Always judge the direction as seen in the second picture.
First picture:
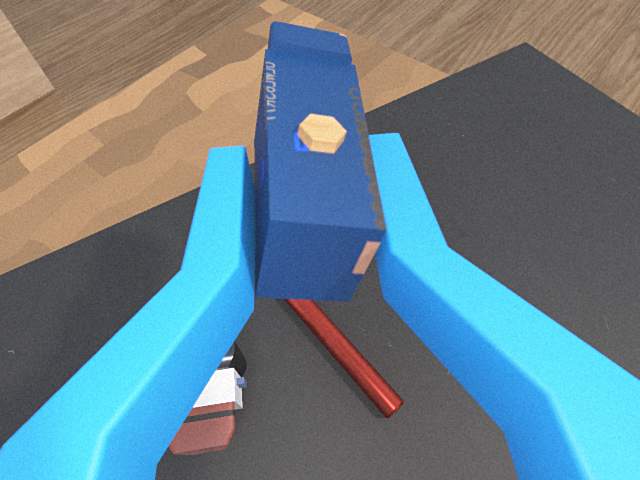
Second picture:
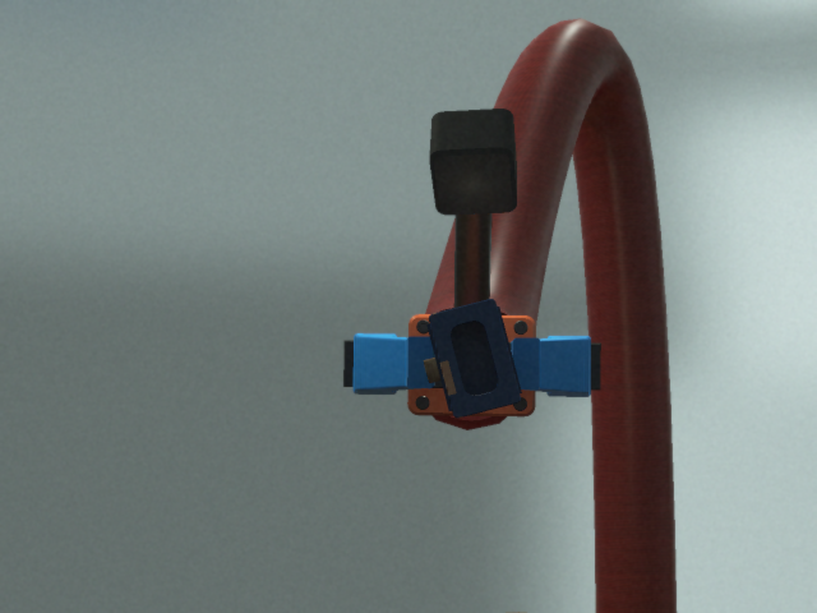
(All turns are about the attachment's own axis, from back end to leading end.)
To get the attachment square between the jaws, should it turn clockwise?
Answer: Yes
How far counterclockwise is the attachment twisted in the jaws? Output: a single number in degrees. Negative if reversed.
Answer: 15
